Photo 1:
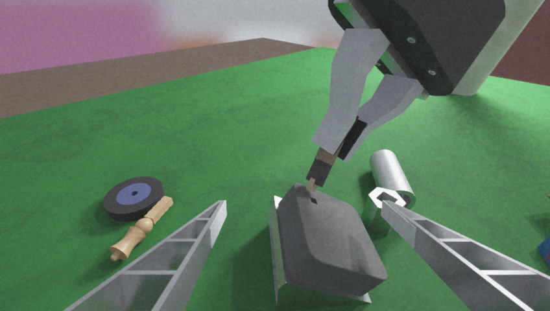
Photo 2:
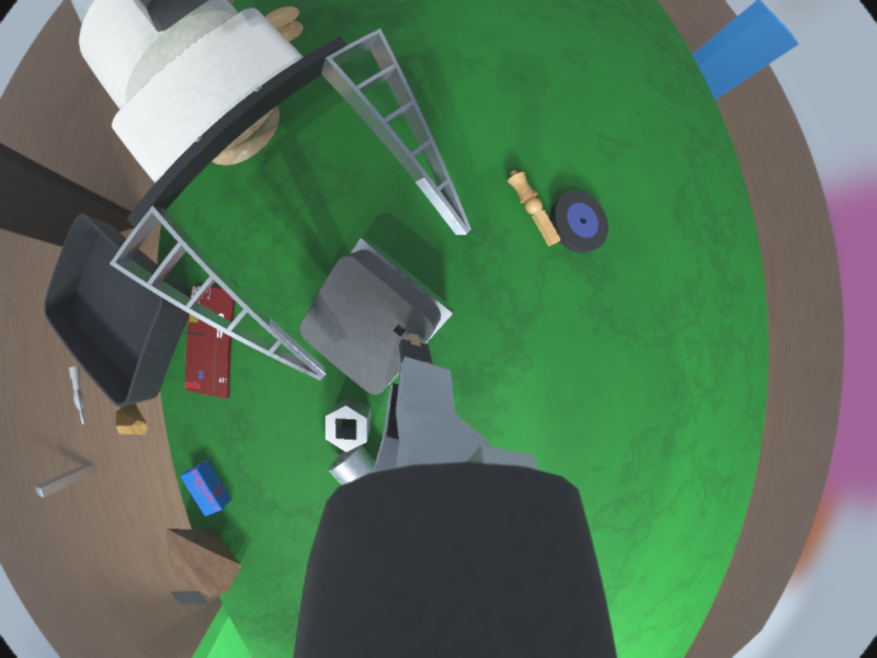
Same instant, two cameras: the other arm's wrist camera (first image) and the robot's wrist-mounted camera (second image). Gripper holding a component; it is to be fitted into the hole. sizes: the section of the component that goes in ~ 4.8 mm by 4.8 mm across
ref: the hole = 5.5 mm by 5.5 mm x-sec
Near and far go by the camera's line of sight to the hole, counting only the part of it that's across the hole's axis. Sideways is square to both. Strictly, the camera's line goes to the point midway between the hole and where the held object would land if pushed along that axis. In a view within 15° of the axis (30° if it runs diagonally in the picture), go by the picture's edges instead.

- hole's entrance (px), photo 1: [313, 200]
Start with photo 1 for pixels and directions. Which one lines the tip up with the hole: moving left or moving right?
right
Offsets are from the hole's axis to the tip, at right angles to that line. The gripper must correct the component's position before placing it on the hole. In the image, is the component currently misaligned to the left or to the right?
To the left
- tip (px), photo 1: [310, 190]
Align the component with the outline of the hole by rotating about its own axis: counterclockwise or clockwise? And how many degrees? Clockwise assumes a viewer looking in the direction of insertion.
Can't tell exactly from this view: probably between 30° clockwise and 1° counterclockwise. A closer look or another angle would help.
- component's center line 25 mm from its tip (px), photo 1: [324, 159]
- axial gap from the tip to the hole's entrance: 2.0 mm
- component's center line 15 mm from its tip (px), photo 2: [415, 356]
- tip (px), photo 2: [412, 337]
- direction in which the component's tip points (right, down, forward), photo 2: [-0.18, -0.62, 0.77]
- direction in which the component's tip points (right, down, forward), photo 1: [-0.42, 0.91, 0.03]
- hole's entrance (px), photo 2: [399, 330]
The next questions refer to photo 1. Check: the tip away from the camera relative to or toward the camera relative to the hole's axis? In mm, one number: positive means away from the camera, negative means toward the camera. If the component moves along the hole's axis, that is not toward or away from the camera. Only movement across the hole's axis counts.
4.2
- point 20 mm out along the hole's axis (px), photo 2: [386, 346]
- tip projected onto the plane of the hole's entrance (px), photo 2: [413, 335]
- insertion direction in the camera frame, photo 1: [-0.52, 0.73, 0.45]
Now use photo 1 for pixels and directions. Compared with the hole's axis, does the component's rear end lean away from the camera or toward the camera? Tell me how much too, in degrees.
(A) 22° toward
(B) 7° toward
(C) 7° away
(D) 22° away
D
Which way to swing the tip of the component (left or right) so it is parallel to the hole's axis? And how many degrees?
left, 17°
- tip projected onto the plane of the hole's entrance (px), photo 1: [308, 192]
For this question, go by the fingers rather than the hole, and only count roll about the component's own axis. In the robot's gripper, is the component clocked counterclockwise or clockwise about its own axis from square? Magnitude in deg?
Unclear from this view: somewhere between 27° clockwise and 4° counterclockwise. A closer look or another angle would help.
